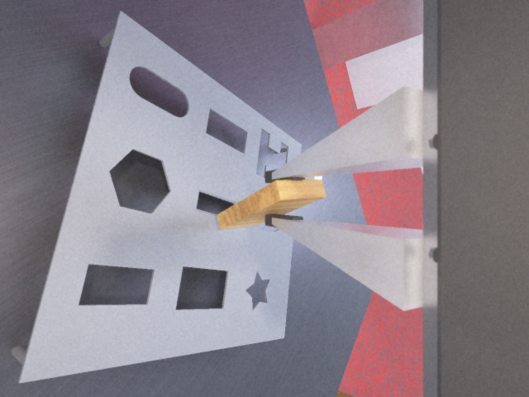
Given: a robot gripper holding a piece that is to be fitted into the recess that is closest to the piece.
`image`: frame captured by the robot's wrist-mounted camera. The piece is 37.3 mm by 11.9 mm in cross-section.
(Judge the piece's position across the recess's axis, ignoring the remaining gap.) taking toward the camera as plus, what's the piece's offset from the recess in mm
-8.6 mm
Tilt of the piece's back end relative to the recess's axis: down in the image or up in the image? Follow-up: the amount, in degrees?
Up, 13.5°
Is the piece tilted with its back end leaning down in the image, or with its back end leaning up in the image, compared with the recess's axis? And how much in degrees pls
Up, 13.5°
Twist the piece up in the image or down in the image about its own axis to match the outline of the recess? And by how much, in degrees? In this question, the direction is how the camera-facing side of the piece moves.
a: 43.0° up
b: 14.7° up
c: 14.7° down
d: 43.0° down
b
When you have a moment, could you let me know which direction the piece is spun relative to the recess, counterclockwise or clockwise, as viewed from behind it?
Counterclockwise
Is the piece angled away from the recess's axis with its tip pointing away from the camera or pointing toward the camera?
Away
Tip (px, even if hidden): (238,220)
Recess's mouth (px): (217,205)
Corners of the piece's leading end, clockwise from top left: (217,215), (255,212), (258,224), (219,229)
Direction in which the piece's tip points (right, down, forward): [-0.55, 0.29, 0.79]
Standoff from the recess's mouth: 1.53 cm
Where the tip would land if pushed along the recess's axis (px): (225,220)
